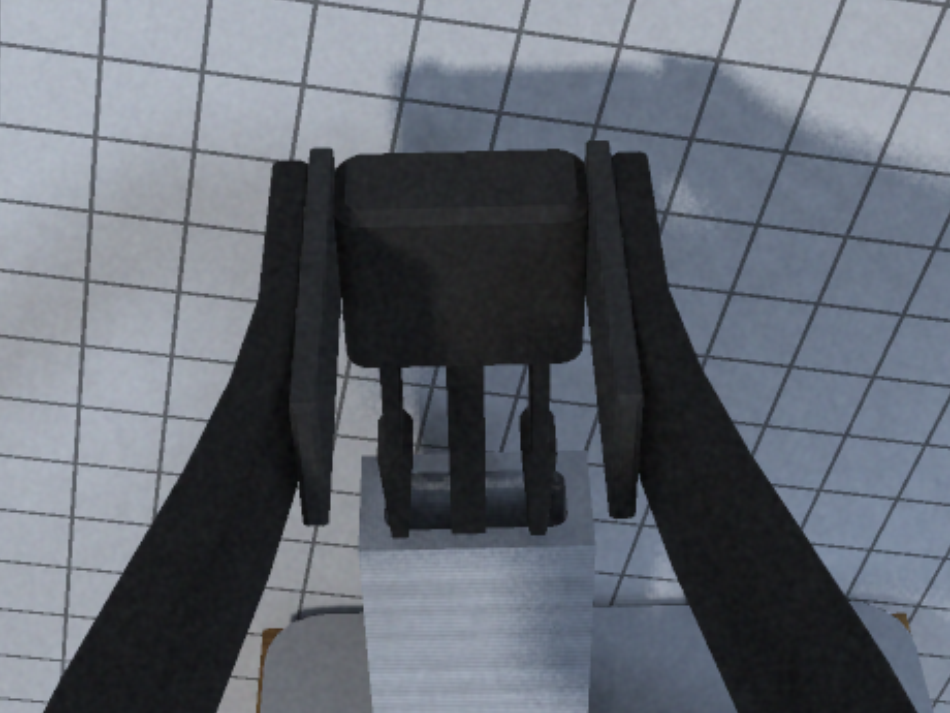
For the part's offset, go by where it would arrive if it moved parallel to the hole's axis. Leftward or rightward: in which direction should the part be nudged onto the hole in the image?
Rightward
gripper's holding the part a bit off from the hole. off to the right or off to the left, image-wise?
to the left
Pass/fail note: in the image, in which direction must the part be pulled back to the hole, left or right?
Right
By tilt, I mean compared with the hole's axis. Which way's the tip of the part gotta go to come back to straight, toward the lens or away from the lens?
Toward
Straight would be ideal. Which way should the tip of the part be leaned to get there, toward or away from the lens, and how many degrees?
Toward the lens, 2°
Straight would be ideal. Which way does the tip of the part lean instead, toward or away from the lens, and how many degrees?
Away from the lens, 2°
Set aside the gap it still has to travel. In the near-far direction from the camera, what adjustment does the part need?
Move it farther from the camera.
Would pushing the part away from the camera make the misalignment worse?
No
